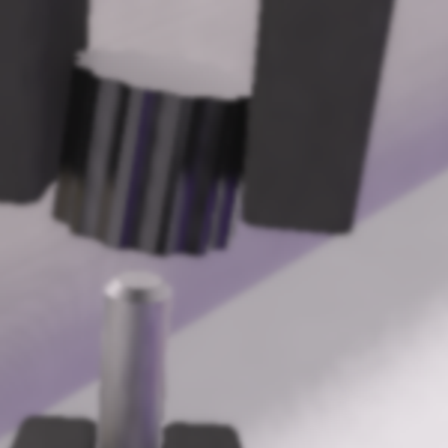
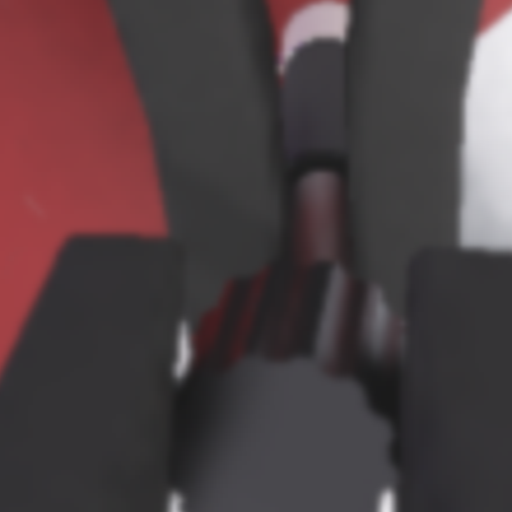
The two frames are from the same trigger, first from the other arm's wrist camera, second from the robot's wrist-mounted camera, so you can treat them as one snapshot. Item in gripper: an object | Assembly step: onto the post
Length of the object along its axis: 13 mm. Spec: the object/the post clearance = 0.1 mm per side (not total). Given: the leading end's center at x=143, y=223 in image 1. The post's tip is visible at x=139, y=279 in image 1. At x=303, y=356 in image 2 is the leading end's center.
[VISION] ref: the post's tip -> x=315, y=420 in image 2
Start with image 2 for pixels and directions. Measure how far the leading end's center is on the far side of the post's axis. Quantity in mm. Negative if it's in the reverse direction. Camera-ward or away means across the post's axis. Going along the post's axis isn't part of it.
-10.9
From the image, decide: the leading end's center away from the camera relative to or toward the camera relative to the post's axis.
Toward
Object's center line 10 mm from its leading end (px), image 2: x=284, y=435
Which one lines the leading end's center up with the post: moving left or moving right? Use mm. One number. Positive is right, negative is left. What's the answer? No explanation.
1.1
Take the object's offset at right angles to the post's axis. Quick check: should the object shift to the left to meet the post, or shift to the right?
It should shift to the right.
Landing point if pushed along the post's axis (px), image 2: x=306, y=293
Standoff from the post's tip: 9.5 mm
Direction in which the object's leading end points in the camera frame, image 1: [-0.17, 0.96, 0.23]
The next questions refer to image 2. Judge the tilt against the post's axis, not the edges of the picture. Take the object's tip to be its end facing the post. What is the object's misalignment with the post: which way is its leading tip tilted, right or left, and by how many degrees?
Right, 6 degrees
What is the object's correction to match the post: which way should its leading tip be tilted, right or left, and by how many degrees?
Left, 6 degrees
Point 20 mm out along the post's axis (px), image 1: x=151, y=73
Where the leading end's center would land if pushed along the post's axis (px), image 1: x=136, y=327
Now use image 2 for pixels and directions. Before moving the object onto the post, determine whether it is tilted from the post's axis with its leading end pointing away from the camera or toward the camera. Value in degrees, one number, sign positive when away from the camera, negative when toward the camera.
-1
